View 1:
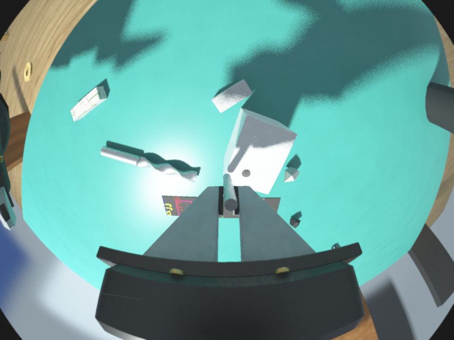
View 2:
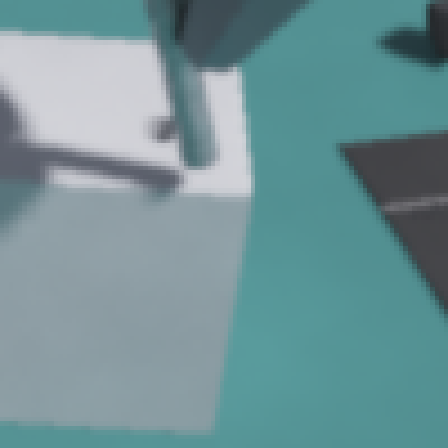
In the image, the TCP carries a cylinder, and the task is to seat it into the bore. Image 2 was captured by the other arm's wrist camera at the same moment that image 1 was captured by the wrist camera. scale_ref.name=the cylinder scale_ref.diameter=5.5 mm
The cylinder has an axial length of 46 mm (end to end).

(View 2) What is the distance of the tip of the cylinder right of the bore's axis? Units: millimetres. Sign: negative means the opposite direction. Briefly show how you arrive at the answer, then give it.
Tip at (200, 157), bore at (161, 129)
Gap along the axis ≈ 4.7 mm
Pushed straight in, it lands at (196, 185)
Its miss has a component of 41.7 px right
Scale that way ≈ 7.15 px/mm
Offset = 41.7 / 7.15 = 5.8 mm
So: 5.8
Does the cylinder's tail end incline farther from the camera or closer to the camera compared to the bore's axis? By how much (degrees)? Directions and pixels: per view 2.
4° closer
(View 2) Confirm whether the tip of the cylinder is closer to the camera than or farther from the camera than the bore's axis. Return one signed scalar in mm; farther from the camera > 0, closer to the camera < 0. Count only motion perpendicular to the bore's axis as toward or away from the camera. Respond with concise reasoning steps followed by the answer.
View 2: tip at (200, 157), bore at (161, 129)
View 1: tip at (226, 177), bore at (246, 173)
Let g be the gap along the axis, d the offset away from view 2's camera, and s the offset to the right in view 2
s ≈ 5.8 mm
In view 2 it looks -3.2 mm out along the axis: 0.81 g + 0.58 d - 0.01 s = -3.2
In view 1 it looks -13.2 mm across the axis (right is positive): 0.8 d - 0.6 s = -13.2
Solving: g = 4.8 mm, d = -12.1 mm
So: -12.1
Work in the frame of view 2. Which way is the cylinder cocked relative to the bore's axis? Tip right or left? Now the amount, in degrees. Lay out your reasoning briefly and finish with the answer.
Tip at (200, 157)
20 mm back along its center line: (174, 39)
If it were straight, that would be at (216, 33)
The difference has a component of 41.3 px left
At about 7.77 px/mm, that's 41.3 / 7.77 = 5.3 mm
Its tail end leans asin(5.3 / 20) = 15° that way, so its tip points right
So: 15° right
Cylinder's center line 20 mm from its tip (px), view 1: (228, 186)
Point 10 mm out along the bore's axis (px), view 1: (247, 180)
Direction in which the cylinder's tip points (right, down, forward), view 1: [-0.03, -0.22, 0.97]
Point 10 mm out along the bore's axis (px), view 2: (168, 71)
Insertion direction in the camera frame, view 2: [-0.05, 0.84, 0.54]
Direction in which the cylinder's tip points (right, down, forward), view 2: [0.22, 0.80, 0.55]
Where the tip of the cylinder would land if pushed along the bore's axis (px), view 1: (227, 173)
